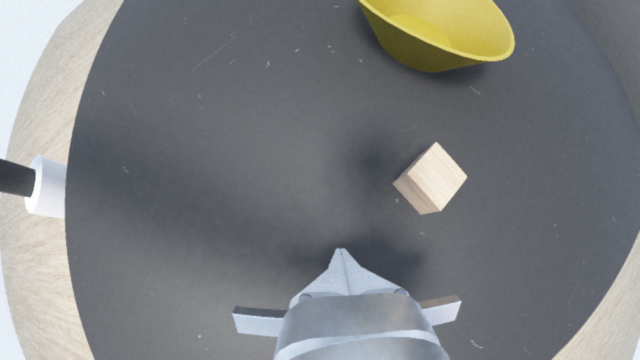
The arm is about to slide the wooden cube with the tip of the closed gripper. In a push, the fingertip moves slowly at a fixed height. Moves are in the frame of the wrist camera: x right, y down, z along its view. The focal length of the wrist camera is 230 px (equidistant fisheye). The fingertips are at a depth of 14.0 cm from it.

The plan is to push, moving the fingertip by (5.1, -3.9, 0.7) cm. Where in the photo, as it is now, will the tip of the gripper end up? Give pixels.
(414, 191)

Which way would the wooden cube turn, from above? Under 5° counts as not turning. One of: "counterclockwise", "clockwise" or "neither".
neither

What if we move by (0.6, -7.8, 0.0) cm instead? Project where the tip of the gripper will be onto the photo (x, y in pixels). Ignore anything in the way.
(350, 130)

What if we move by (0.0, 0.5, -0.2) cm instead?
(340, 261)
